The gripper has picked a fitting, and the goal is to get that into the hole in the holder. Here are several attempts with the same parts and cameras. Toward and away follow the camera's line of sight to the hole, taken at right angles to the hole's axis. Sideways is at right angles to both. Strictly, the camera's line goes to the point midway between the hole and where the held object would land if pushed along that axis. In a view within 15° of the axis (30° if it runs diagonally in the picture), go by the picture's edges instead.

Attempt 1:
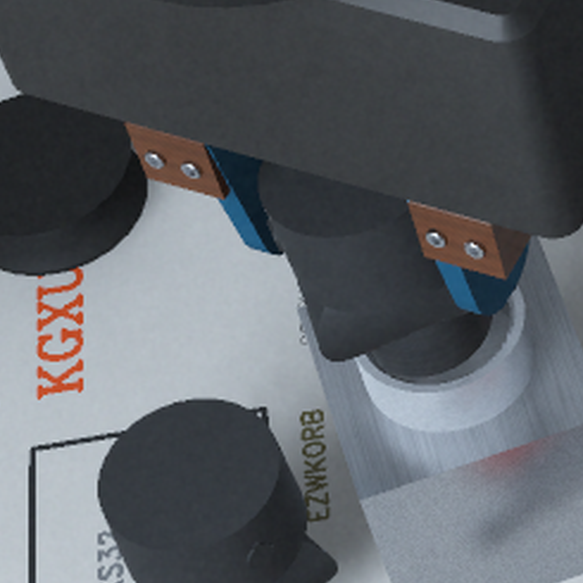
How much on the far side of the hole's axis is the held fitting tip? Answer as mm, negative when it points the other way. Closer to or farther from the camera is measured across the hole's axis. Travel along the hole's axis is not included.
-2.7
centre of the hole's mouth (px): (437, 320)
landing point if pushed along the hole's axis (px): (433, 333)
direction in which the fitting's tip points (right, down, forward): [0.18, 0.61, 0.77]

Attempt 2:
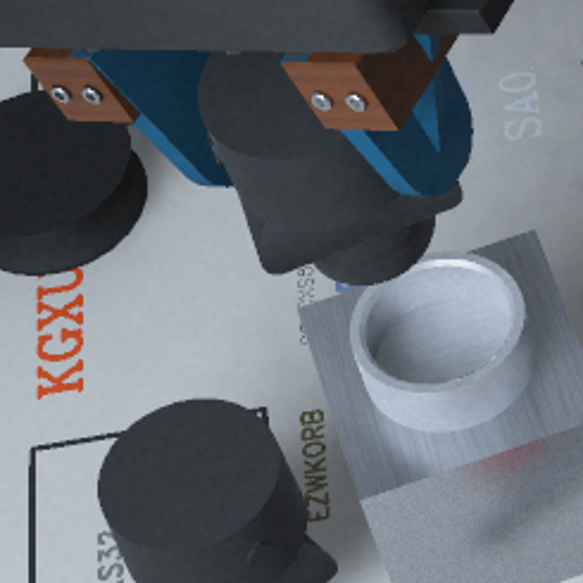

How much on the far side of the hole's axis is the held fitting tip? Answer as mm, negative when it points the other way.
8.0
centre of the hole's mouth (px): (437, 320)
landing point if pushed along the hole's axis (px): (395, 302)
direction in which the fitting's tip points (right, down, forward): [0.14, 0.53, 0.84]

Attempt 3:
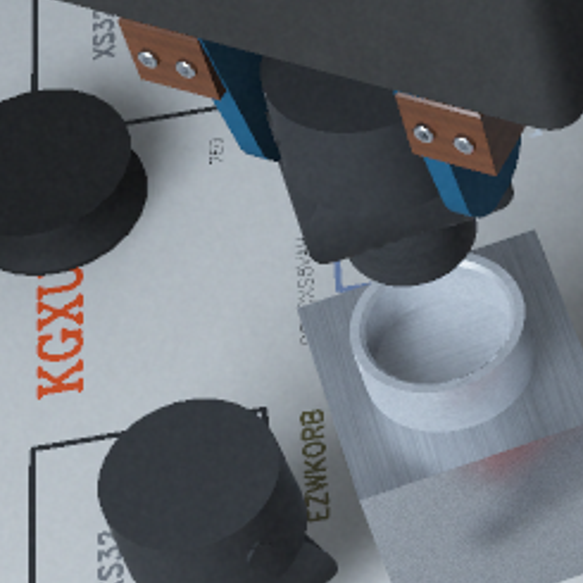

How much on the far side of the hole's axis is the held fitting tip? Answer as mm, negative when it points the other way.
3.2
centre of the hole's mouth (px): (437, 320)
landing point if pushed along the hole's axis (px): (434, 309)
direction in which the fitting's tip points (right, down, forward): [0.06, 0.62, 0.78]

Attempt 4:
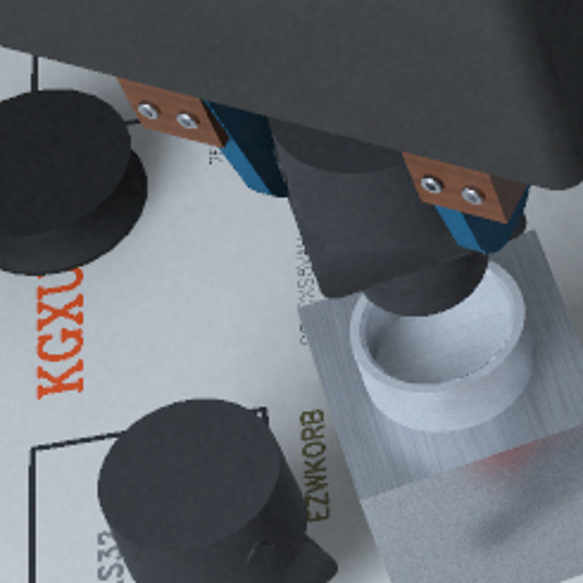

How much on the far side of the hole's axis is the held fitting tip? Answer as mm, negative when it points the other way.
-7.6
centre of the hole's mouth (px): (437, 320)
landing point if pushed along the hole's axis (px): (449, 347)
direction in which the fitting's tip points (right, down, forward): [0.07, 0.58, 0.81]

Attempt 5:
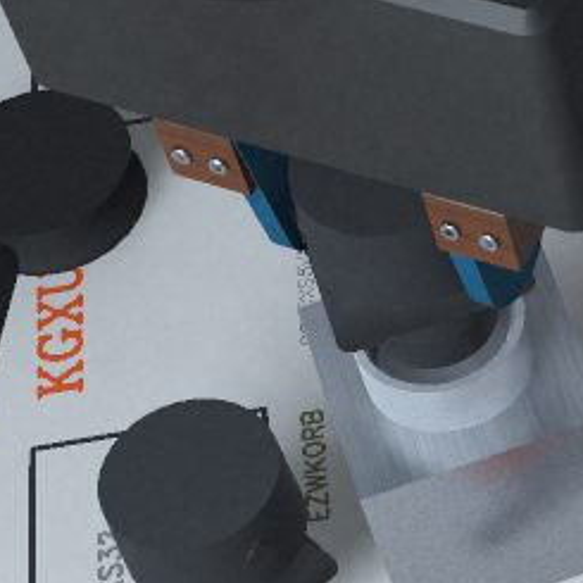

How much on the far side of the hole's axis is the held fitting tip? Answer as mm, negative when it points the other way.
0.0
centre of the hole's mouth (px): (437, 320)
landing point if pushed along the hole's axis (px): (437, 320)
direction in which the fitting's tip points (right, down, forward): [0.07, 0.58, 0.81]

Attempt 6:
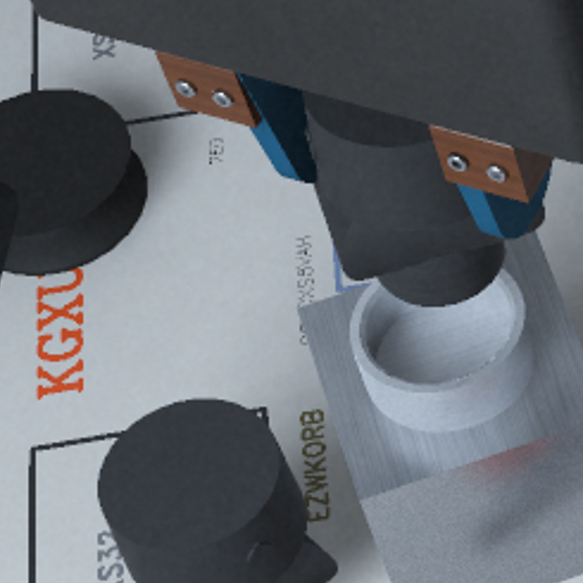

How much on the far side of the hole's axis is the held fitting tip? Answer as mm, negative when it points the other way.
3.8
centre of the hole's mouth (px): (437, 320)
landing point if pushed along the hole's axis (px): (453, 301)
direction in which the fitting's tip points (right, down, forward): [0.03, 0.65, 0.76]

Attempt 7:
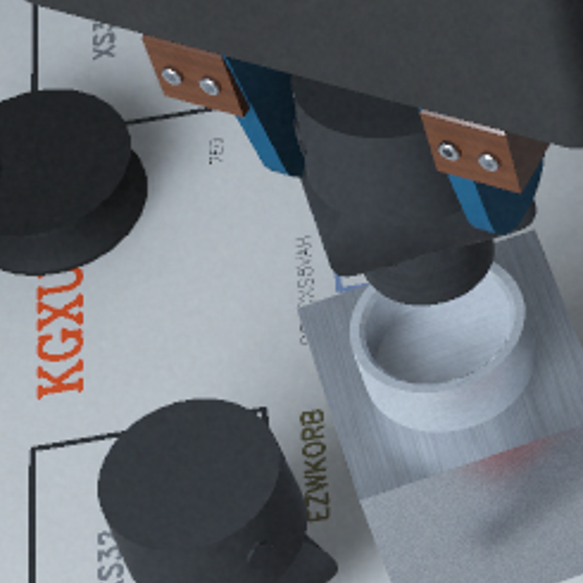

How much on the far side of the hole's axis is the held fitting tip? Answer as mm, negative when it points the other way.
-1.7
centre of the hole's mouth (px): (437, 320)
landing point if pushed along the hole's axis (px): (449, 324)
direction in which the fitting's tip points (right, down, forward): [0.02, 0.67, 0.75]

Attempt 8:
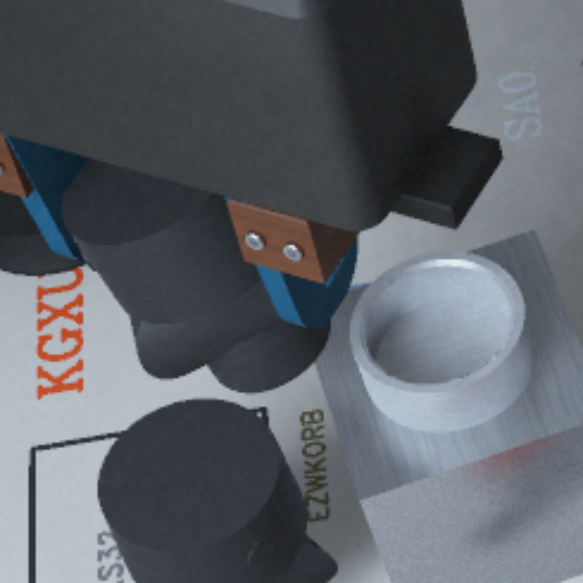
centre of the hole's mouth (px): (437, 320)
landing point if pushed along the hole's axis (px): (278, 356)
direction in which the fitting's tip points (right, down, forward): [0.33, 0.64, 0.69]
